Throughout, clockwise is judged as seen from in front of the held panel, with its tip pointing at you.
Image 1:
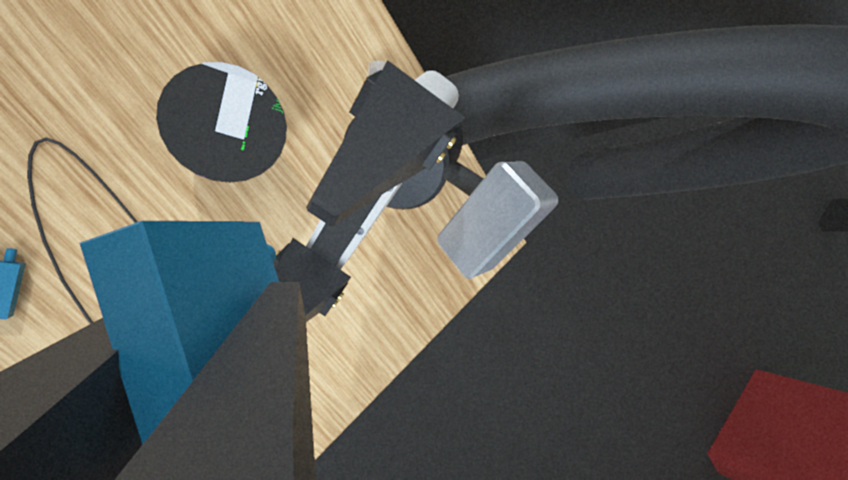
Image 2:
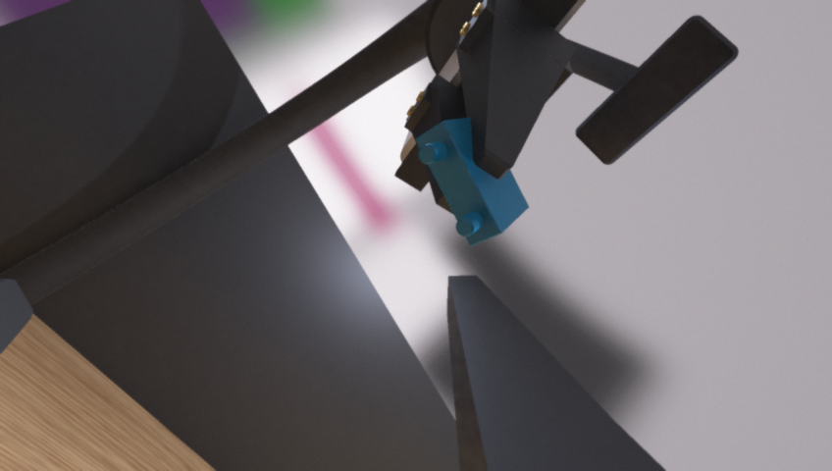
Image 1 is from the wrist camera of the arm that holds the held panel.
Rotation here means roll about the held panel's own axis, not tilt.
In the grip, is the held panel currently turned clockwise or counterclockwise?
clockwise
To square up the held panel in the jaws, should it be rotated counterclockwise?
yes
